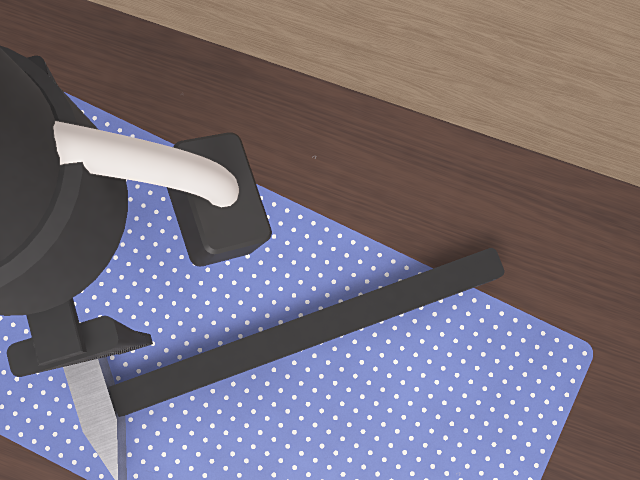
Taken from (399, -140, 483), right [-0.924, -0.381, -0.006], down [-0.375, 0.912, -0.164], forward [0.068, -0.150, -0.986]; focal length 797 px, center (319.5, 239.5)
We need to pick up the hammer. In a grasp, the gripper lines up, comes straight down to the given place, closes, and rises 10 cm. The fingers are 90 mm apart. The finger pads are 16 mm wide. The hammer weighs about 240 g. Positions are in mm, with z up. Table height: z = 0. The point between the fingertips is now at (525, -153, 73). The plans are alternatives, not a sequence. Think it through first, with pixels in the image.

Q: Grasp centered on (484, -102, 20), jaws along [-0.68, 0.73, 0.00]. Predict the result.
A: Open fingertips: (138, 304) and (187, 453)
Their height above the table: 20 mm
Way in: clear.
Between the pads: nothing. They close 5 mm short of it.
Answer: The fingers miss it, and close on air.

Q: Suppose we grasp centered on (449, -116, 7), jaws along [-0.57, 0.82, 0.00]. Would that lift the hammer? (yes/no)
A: Open fingertips: (216, 302) and (246, 454)
Their height above the table: 7 mm
Way in: clear.
The fingers overlap it by 8 mm from their tips.
Width at the pads: 18 mm
Once gripped, the pads press on it head-on.
Weight: about 240 g
Center of mass: (134, 390), 57 mm horizontally from the middle of where it's gripped
The pads can hold that.
Answer: yes

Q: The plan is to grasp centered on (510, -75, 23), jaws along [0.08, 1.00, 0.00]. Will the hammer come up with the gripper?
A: Open fingertips: (61, 476) and (139, 332)
Their height above the table: 23 mm
Way in: clear.
Between the pads: nothing. They close 2 mm short of it.
Answer: No.

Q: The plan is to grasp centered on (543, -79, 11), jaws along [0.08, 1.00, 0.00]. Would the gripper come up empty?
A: Open fingertips: (19, 445) and (96, 306)
Their height above the table: 11 mm
Way in: clear.
The fingers overlap it by 9 mm from their tips.
They only catch its edge, so the first finger pushes it aside.
Answer: Yes
